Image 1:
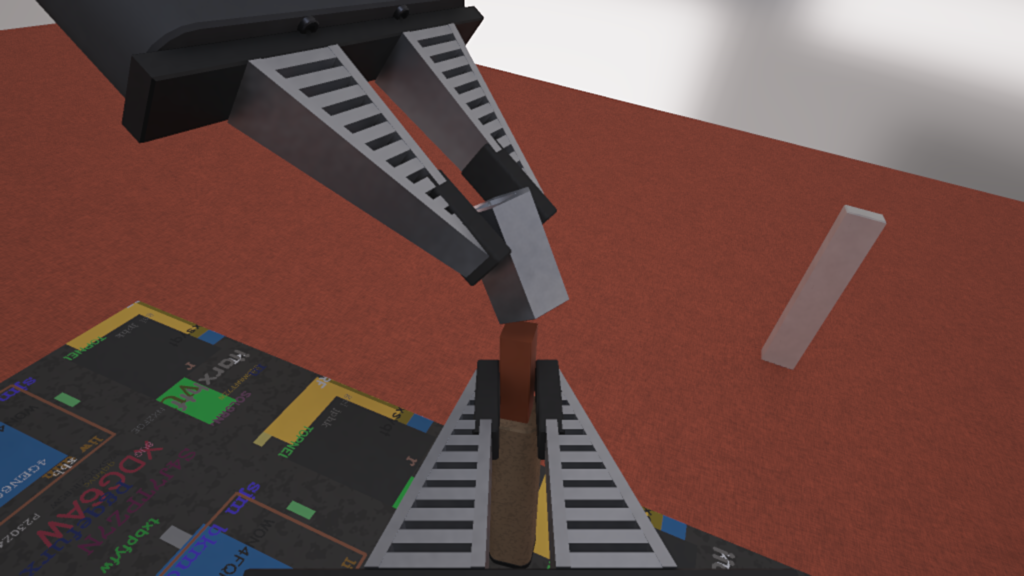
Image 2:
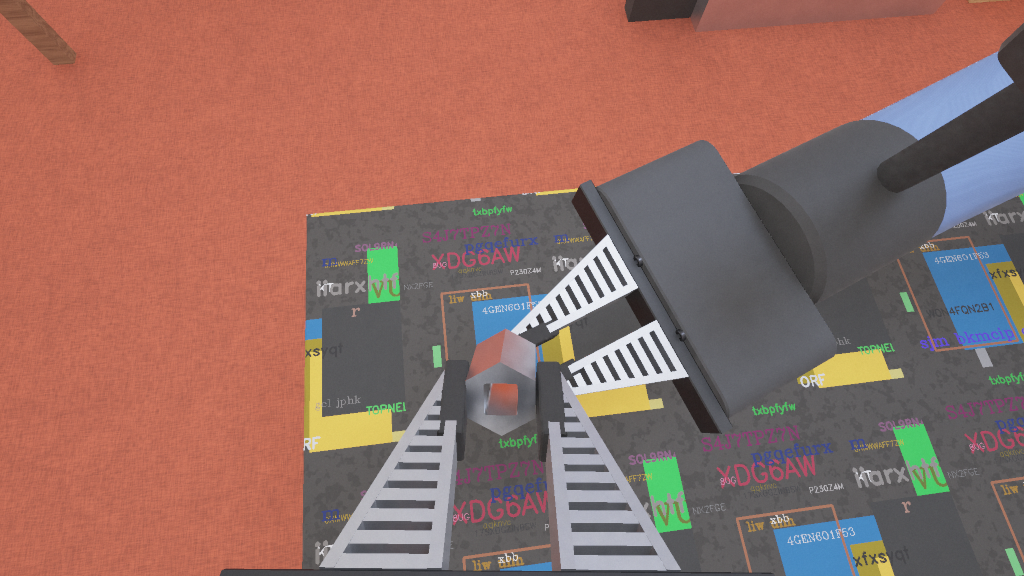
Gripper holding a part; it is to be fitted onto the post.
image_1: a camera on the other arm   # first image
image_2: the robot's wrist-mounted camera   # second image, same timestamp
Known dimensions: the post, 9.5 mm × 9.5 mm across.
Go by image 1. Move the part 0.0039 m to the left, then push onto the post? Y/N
No. Swing the part's rear end 22.2 degrees to the right and 15.8 degrees nearer to the camera, pivoting on its leading end. Turn it 12.7 degrees anticlockwise, as seen from its rear end. Then make that move, and guide it straight on.
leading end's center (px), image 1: (533, 306)
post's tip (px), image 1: (519, 330)
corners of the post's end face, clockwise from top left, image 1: (507, 318), (538, 323), (531, 343), (499, 337)
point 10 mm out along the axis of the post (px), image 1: (519, 302)
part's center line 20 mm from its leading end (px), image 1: (508, 240)
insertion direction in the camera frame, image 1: [-0.02, 0.84, 0.54]
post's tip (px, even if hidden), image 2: (510, 372)
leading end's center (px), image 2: (506, 360)
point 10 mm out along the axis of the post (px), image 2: (511, 370)
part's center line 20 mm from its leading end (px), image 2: (503, 383)
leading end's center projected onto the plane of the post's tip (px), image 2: (505, 362)
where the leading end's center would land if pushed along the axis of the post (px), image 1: (532, 330)
